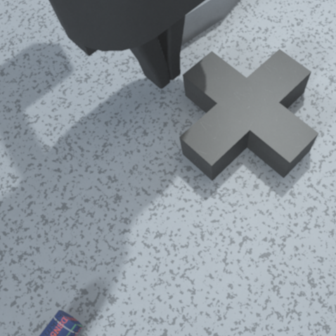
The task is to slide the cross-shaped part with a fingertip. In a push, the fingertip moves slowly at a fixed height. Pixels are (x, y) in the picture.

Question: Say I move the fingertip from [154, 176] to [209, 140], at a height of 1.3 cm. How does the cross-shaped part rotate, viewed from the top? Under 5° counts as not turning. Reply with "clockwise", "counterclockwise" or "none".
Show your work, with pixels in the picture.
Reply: In the picture, it goes mostly right.
The center of mass is at [246, 113].
The push's line passes through the center of mass.
Pushing right, through the center of mass, slides it with almost no turn.
Answer: none
